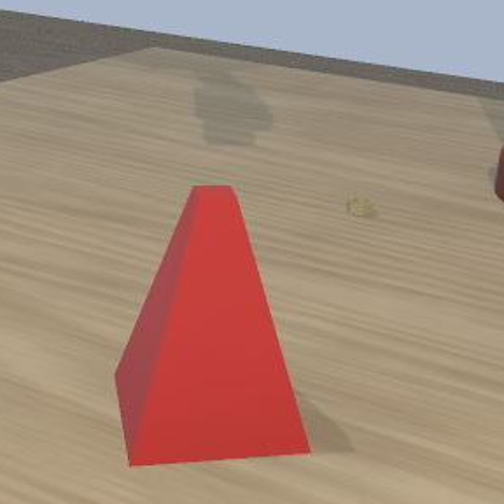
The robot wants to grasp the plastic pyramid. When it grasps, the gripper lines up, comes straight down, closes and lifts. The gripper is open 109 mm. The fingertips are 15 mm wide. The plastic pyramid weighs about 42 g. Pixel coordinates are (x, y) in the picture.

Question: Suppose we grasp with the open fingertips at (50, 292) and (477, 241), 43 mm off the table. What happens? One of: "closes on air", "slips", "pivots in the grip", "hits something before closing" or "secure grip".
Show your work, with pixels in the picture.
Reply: Way in: clear.
The fingers overlap it by 16 mm from their tips.
Width at the pads: 18 mm
Once gripped, the pads press on it about 15° from head-on.
Weight: about 42 g
Center of mass: (208, 349), 6 mm horizontally from the middle of where it's gripped
The pads can hold that.
Answer: secure grip
